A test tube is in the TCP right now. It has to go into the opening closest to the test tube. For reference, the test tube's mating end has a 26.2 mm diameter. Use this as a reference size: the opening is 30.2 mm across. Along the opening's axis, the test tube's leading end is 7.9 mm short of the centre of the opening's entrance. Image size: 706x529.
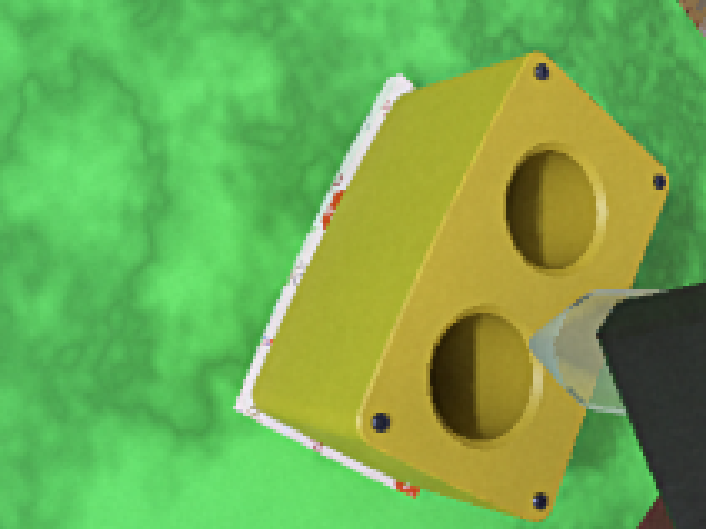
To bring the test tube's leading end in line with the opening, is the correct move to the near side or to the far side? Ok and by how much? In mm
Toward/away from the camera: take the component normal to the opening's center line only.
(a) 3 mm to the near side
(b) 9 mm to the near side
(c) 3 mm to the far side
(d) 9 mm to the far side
b
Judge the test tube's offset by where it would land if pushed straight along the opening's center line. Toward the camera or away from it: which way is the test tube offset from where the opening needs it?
Away
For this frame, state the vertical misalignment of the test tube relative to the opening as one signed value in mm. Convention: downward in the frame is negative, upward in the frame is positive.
+9 mm
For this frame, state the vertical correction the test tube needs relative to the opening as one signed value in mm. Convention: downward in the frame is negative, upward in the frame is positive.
-9 mm
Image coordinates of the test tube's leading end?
(540, 344)
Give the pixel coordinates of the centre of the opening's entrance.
(488, 377)
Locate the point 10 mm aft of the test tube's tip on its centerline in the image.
(566, 346)
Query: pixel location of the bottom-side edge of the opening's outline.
(484, 442)
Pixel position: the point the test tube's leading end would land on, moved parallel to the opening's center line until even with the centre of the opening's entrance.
(520, 343)
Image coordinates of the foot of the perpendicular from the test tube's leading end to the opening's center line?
(507, 379)
